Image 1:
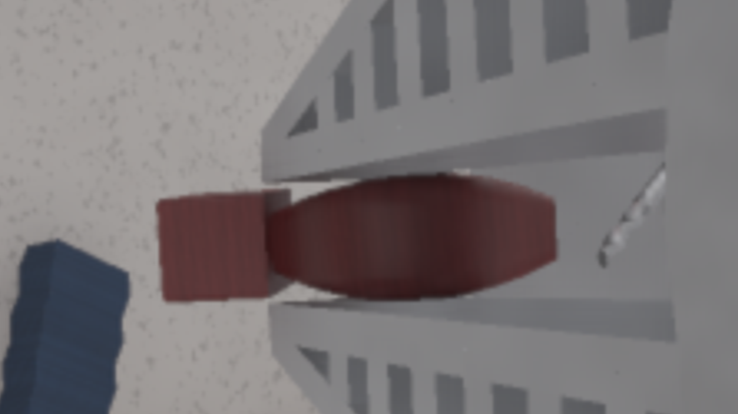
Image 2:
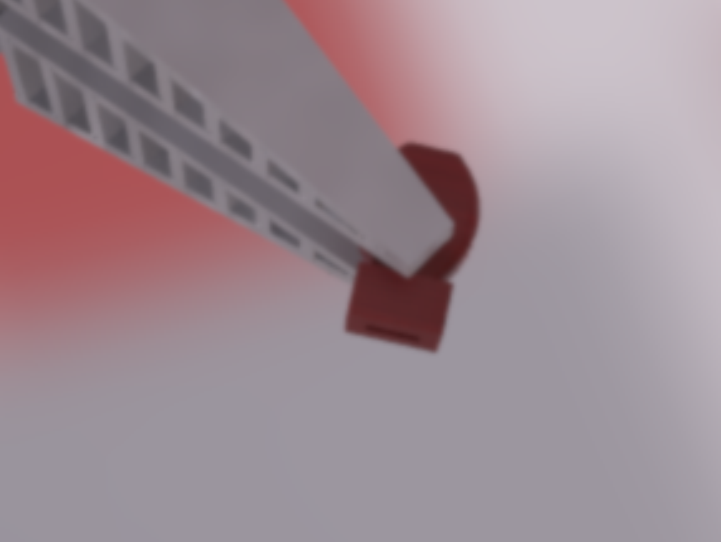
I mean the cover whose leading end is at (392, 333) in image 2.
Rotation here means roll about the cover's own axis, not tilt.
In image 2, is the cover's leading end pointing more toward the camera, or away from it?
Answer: Toward
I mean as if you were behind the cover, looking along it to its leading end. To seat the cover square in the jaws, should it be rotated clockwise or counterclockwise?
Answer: Clockwise
